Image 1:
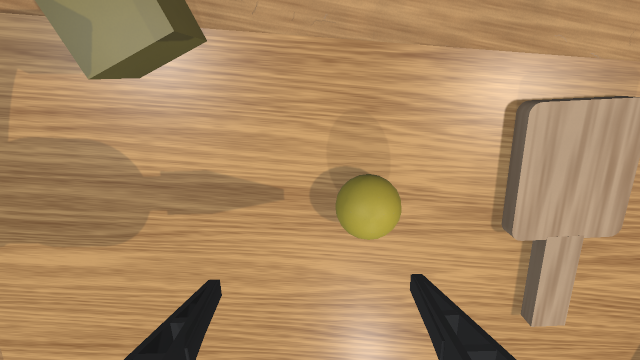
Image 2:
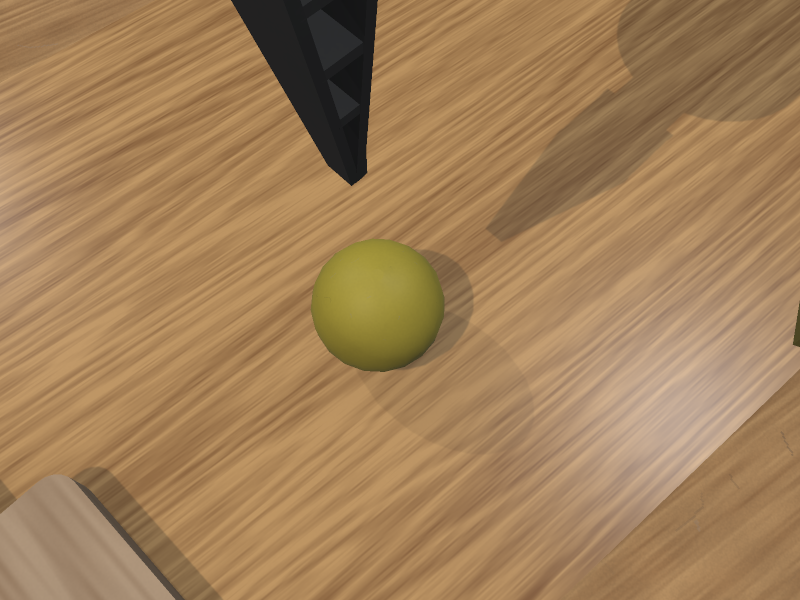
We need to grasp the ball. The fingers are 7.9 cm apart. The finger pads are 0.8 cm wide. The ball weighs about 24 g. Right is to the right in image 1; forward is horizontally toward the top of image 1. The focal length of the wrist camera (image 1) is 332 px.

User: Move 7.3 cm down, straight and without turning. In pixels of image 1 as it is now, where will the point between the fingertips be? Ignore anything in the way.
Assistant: (315, 214)

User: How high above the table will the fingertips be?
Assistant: 3.1 cm

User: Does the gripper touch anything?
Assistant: Yes

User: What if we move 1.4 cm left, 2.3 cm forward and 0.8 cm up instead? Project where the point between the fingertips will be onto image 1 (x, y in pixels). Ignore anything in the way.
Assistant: (278, 245)

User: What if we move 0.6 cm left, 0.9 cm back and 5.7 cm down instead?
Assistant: (306, 239)

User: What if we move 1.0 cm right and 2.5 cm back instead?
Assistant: (339, 333)

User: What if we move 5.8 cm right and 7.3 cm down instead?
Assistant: (408, 213)
